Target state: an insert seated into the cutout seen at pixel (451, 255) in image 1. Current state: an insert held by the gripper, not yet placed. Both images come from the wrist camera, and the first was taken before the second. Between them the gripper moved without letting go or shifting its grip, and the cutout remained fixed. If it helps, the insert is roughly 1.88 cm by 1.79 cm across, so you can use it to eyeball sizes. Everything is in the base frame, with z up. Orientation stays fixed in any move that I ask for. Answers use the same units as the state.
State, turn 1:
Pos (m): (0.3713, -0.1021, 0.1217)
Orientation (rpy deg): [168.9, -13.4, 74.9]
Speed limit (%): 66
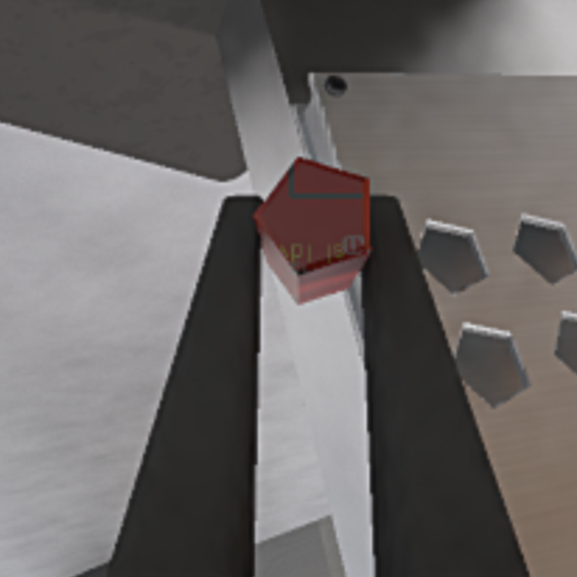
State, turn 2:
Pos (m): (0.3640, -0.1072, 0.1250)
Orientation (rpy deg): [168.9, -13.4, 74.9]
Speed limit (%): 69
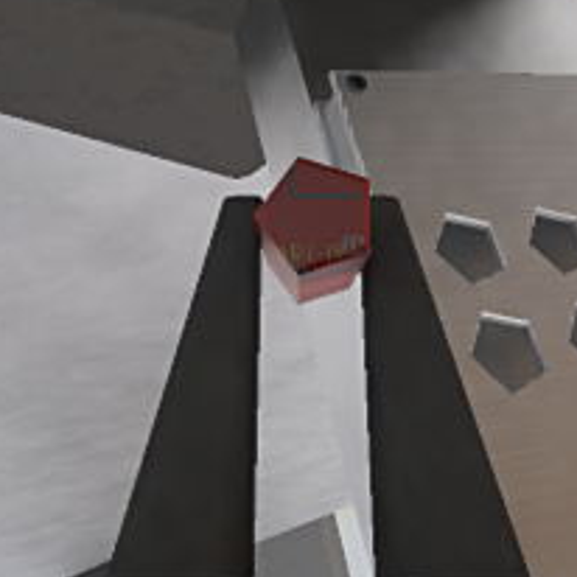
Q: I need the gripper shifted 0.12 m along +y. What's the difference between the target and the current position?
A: (0.0000, 0.1200, 0.0000)
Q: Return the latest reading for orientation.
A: [168.9, -13.4, 74.9]
